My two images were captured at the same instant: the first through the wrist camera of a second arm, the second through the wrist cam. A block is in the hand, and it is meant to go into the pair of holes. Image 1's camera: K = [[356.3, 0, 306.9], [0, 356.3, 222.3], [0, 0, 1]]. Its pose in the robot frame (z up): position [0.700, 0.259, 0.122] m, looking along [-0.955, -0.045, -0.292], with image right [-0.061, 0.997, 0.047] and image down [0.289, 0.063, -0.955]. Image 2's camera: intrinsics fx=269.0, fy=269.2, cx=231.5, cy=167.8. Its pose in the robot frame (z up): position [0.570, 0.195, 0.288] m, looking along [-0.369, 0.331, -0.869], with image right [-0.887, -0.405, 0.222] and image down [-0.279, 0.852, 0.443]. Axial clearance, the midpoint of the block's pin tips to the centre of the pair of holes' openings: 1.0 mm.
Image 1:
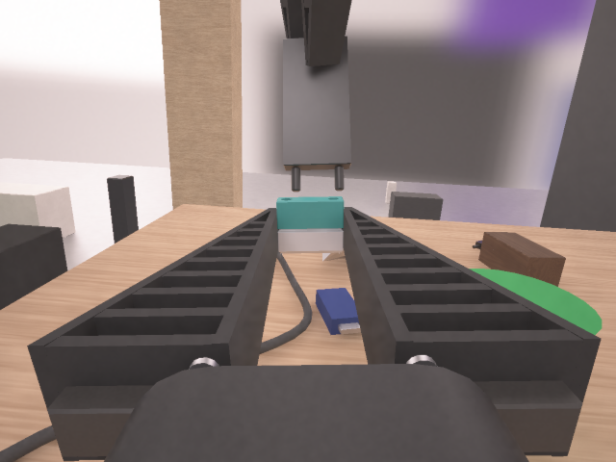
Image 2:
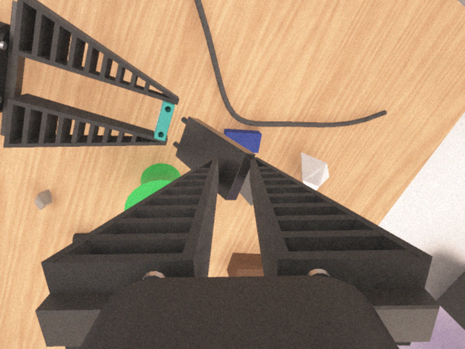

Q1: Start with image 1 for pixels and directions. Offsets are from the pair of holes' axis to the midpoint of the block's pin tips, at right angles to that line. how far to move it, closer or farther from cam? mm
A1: closer, 12.2 mm
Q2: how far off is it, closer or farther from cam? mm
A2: farther, 12.2 mm
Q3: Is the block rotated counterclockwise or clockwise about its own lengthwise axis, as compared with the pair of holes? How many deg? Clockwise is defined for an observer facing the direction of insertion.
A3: clockwise, 2°
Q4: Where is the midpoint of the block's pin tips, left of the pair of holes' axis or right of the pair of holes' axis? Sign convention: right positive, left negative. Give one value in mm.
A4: 3.5
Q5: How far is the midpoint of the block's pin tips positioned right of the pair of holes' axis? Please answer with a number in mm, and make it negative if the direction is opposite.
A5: 3.5
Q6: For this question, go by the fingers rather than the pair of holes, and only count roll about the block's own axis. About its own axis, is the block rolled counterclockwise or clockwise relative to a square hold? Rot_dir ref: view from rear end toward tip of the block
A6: clockwise
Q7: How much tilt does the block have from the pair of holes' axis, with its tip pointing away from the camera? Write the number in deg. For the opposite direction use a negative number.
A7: -25
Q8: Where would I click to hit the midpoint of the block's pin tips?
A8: (317, 190)
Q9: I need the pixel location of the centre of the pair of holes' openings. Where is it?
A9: (309, 198)
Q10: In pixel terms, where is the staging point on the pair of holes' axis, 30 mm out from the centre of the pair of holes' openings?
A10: (308, 126)
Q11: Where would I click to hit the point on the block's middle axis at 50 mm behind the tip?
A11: (315, 89)
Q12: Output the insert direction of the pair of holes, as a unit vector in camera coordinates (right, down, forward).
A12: [0.02, 0.96, 0.29]
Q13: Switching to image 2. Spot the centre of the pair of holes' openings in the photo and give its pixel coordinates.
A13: (164, 122)
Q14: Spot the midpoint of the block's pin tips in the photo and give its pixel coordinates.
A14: (179, 131)
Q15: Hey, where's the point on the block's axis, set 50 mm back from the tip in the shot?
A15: (216, 159)
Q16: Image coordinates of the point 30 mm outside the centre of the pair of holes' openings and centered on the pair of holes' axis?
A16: (165, 133)
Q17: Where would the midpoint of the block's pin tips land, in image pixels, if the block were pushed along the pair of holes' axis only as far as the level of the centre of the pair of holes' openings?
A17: (179, 131)
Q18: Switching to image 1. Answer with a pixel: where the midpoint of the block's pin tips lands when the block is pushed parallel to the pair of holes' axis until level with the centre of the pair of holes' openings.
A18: (317, 192)
